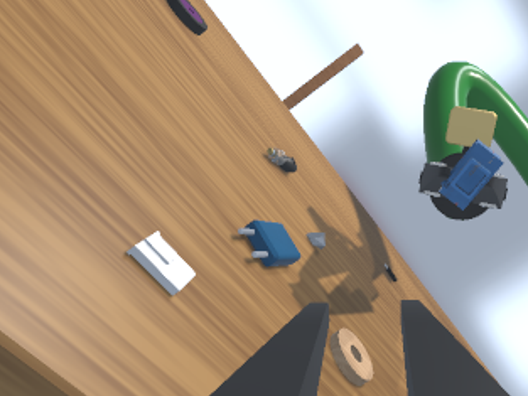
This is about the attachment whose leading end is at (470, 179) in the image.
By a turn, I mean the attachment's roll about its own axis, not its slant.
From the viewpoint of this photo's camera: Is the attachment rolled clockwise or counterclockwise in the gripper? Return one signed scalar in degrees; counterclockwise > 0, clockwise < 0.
-27.2

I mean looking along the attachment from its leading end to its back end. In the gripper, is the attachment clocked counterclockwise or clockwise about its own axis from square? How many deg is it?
Clockwise, 27.2 deg

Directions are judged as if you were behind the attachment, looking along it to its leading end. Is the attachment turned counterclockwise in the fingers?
Yes

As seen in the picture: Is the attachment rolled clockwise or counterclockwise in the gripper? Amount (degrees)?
Clockwise, 27.2 deg
